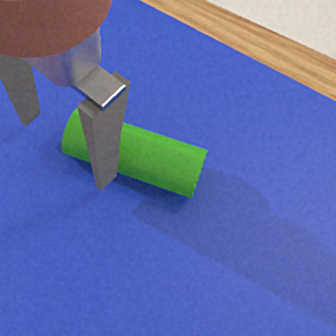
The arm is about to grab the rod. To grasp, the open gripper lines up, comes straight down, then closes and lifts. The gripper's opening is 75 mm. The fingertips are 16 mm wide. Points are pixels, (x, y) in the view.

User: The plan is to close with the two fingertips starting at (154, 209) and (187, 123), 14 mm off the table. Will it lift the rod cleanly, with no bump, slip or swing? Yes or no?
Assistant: Yes
